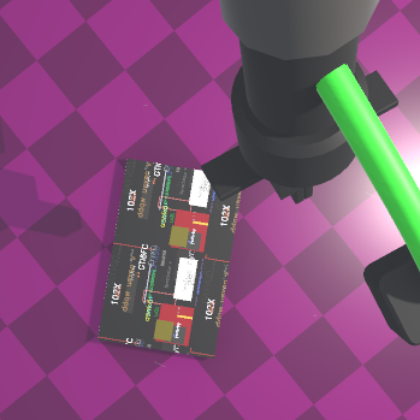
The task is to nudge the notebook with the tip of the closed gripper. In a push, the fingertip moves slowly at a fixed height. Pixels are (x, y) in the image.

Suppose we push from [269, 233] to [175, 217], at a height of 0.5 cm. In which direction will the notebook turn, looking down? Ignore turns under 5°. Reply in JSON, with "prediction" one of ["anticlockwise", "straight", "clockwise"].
{"prediction": "anticlockwise"}
